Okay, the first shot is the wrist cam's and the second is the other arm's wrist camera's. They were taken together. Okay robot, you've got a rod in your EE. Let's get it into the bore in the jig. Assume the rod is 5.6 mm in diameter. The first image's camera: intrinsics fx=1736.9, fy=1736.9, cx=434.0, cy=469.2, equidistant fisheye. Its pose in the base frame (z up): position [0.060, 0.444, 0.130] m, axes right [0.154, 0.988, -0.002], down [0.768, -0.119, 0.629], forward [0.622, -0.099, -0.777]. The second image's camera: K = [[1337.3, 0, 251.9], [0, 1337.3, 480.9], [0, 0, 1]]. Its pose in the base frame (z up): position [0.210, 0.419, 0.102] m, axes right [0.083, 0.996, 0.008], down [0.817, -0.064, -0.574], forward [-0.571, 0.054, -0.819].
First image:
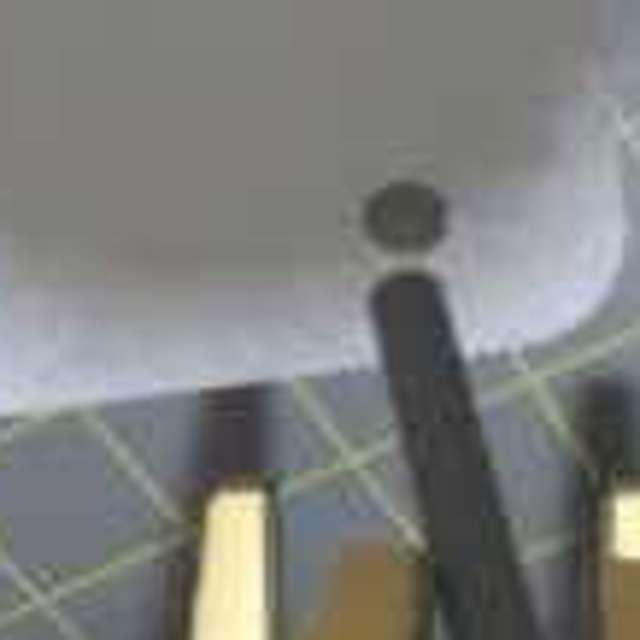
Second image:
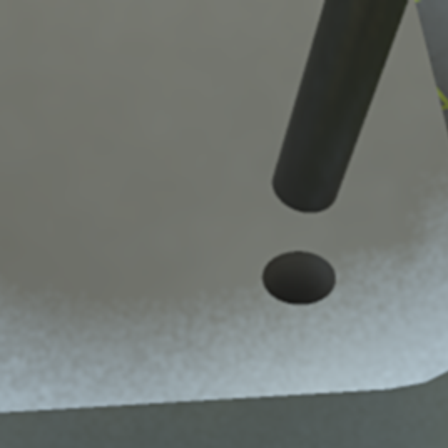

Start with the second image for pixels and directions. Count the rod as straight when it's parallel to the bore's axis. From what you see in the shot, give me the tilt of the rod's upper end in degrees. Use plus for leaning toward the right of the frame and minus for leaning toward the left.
10°
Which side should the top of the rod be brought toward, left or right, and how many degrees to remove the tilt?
Left, 10°
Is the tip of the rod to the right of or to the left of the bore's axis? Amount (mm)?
0 mm
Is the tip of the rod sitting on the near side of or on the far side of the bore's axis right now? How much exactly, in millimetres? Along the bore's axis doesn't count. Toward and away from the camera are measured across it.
0 mm
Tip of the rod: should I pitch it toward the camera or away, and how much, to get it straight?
Toward, 7°
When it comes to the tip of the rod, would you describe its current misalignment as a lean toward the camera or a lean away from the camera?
Away
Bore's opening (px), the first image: [406, 219]
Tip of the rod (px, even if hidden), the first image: [404, 292]
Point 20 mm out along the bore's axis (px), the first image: [402, 372]
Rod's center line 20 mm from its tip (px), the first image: [456, 492]
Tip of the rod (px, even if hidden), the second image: [303, 191]
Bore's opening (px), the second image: [299, 277]
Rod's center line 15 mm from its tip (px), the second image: [346, 60]
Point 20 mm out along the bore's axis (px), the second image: [308, 96]
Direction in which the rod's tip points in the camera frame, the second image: [-0.18, 0.45, 0.87]
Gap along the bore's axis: 10 mm
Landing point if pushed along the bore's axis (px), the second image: [298, 277]
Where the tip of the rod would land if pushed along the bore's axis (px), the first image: [406, 219]
